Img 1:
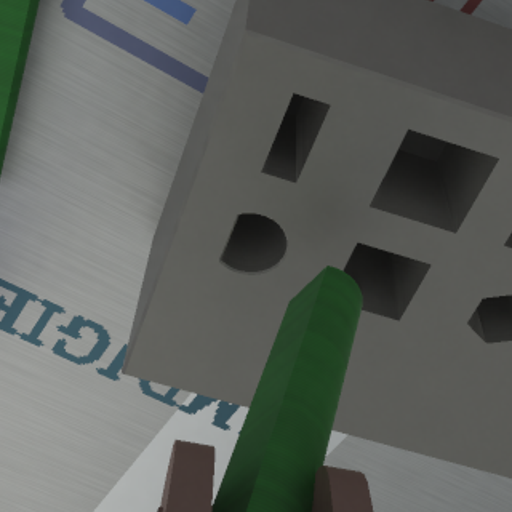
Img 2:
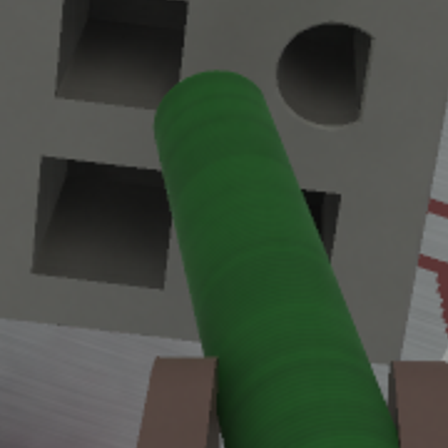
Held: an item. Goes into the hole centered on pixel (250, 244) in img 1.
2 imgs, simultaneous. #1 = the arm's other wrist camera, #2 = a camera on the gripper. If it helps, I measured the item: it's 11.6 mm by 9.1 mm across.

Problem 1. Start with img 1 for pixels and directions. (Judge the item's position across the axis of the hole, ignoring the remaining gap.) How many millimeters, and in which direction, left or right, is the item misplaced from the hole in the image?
11.8 mm, right
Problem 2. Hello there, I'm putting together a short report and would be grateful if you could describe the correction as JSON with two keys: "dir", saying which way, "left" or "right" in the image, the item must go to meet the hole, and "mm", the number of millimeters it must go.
{"dir": "left", "mm": 11.8}
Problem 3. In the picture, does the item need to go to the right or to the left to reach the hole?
It needs to go to the left.
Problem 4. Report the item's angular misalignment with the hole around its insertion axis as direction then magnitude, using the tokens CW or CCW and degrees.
CW 17.2
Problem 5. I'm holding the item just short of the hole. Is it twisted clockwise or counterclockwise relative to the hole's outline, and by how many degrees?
Clockwise, 17.2 degrees.
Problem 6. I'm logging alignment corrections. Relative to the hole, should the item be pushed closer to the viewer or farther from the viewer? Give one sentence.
It should be pushed closer to the viewer.
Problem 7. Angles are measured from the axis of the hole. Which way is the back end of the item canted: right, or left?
It's canted left.
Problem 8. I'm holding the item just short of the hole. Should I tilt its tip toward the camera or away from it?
Toward the camera.
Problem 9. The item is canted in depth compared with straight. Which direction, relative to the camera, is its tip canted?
Away from the camera
